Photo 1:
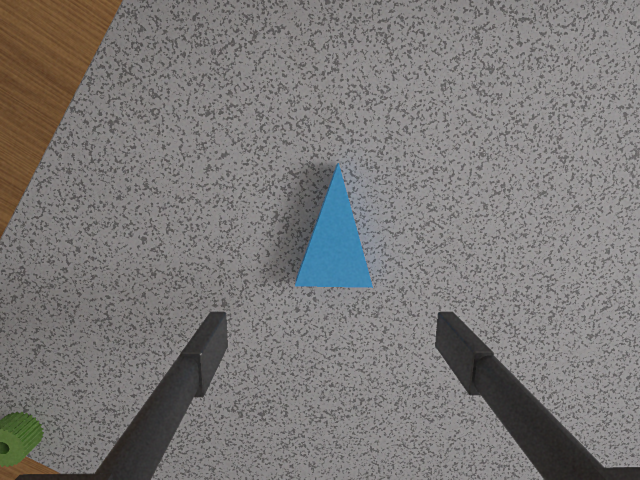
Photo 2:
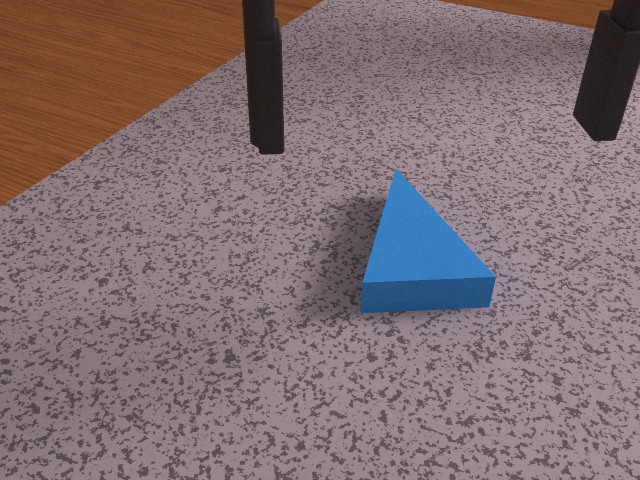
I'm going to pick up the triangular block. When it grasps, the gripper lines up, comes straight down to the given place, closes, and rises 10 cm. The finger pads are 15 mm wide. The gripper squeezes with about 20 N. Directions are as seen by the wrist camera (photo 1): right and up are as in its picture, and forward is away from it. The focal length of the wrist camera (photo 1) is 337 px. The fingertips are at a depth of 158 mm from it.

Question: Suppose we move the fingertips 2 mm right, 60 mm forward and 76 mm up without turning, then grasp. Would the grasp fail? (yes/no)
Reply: no

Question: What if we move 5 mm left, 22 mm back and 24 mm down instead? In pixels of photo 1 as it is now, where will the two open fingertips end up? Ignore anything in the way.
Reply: (200, 403) and (443, 402)

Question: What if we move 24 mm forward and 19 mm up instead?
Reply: (239, 282) and (420, 282)

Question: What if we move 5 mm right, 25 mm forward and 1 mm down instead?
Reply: (250, 319) and (430, 319)

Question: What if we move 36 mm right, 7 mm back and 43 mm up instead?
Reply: (303, 237) and (520, 239)

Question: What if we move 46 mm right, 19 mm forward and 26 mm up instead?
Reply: (324, 270) and (509, 271)

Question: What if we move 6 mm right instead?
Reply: (240, 328) and (448, 328)
